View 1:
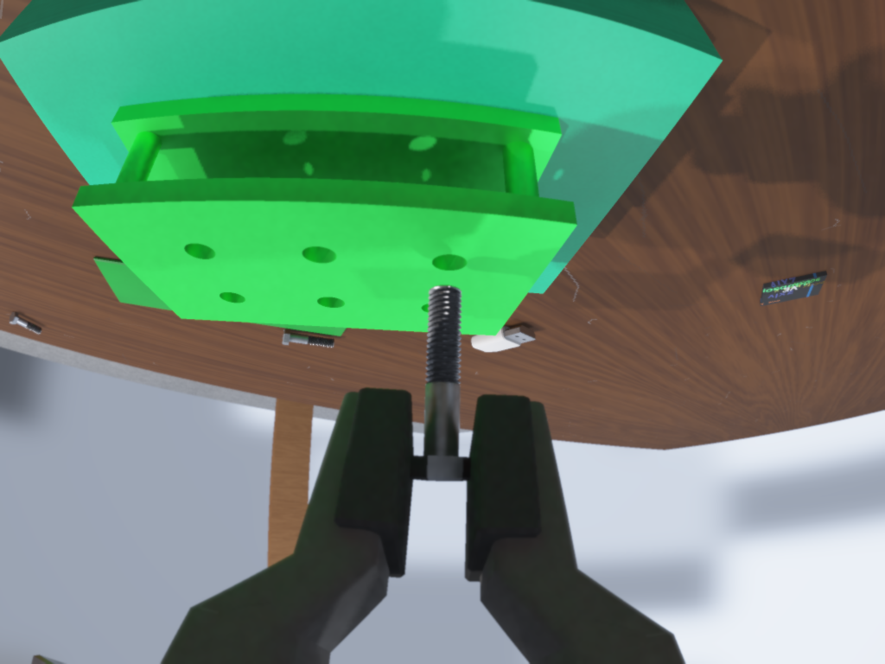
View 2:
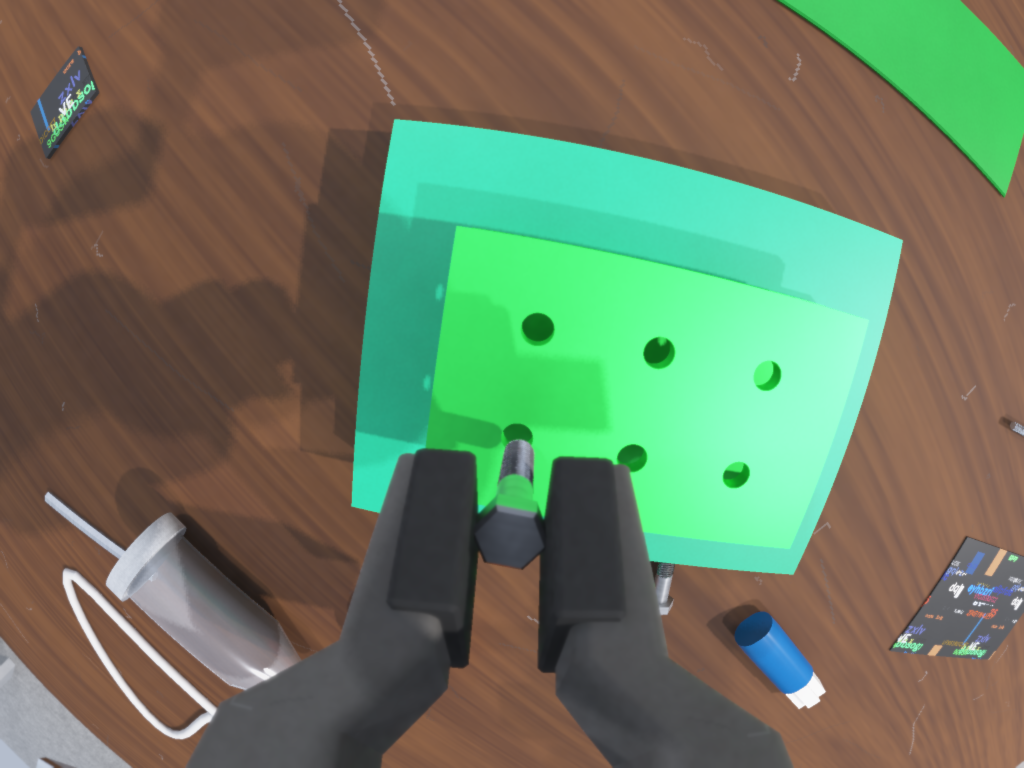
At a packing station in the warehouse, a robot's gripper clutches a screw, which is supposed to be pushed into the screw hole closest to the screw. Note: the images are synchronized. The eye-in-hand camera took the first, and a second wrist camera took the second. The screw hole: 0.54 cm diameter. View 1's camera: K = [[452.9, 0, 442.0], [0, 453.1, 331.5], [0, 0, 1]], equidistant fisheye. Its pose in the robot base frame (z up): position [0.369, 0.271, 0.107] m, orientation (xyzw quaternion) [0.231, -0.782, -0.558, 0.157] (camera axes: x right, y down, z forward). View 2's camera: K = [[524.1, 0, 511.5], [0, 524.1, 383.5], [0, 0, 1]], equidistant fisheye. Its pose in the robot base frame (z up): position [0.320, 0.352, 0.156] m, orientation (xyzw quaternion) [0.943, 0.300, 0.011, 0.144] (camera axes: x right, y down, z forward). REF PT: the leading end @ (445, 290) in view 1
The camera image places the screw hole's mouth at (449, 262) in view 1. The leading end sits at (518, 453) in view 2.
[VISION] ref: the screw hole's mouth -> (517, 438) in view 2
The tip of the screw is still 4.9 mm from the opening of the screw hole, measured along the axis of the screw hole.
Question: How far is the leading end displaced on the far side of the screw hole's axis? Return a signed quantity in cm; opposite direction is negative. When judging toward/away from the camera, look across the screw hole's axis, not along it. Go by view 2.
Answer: 0.05

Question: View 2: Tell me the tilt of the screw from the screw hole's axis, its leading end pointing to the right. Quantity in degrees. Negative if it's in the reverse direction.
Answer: -1

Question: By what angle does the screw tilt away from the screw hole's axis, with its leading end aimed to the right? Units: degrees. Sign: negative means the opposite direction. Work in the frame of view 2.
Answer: -1

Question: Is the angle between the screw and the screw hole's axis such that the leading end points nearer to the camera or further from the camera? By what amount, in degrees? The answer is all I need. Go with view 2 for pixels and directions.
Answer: 3 degrees further

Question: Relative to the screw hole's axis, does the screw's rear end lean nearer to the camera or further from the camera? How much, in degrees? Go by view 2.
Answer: 3 degrees nearer

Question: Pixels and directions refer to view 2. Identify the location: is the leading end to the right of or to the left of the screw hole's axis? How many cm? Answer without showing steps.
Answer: 0.06 cm right
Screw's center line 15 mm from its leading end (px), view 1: (442, 392)
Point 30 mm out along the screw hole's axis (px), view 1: (447, 465)
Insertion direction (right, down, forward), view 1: [0.01, -0.94, 0.33]
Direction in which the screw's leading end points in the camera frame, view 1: [0.03, -0.96, 0.28]
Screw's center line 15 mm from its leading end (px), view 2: (514, 494)
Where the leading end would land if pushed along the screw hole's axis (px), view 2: (520, 441)
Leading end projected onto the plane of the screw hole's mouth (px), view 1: (445, 261)

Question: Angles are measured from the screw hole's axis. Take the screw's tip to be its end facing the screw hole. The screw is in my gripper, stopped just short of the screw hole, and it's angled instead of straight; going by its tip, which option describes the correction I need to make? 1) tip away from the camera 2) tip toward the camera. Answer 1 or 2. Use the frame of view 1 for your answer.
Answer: 1

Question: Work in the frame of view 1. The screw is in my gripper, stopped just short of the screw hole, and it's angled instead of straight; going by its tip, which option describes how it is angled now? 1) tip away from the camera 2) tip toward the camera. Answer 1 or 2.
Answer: 2
